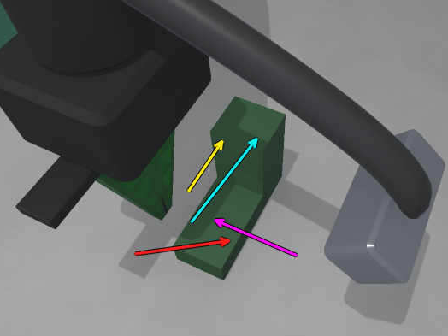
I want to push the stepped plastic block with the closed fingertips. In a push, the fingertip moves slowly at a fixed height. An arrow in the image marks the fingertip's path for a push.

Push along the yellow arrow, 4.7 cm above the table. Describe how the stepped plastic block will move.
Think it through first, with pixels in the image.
The push goes from (188, 190) to (221, 141).
In the image, it goes mostly up.
The center of mass is at (239, 180). Projected to the push's height, it's at (237, 156).
The push's line passes left of the center of mass.
Pushing up, left of the center of mass, turns it clockwise.
Answer: It slides, and turns clockwise by about 15° (seen from above).
